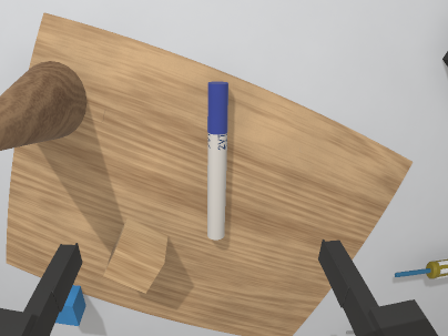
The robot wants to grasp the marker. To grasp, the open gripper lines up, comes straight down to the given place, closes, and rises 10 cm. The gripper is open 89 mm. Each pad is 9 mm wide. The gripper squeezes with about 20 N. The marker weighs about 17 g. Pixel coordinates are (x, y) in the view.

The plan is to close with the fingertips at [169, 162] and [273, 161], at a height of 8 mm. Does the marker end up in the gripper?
Yes
